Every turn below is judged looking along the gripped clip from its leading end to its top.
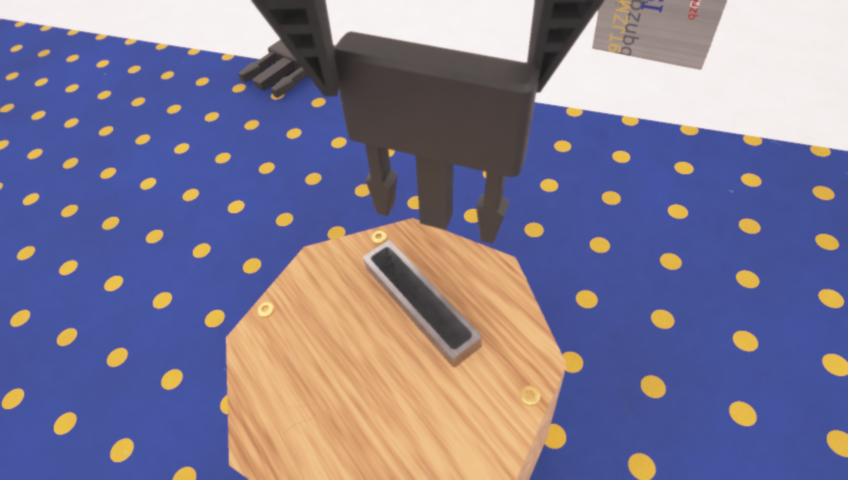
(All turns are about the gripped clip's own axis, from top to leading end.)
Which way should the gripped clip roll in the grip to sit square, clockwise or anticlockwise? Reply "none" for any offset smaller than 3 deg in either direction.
Clockwise
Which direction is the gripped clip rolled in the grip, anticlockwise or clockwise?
Anticlockwise
